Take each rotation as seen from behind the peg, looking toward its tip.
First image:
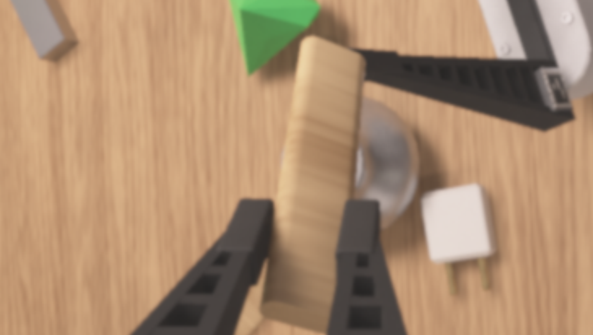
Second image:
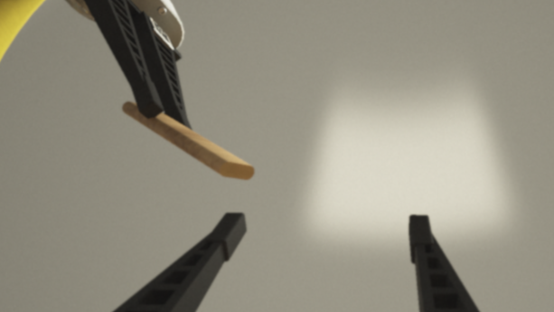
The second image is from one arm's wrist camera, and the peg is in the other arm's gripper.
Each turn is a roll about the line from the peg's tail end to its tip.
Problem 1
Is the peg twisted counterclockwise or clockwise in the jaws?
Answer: Clockwise
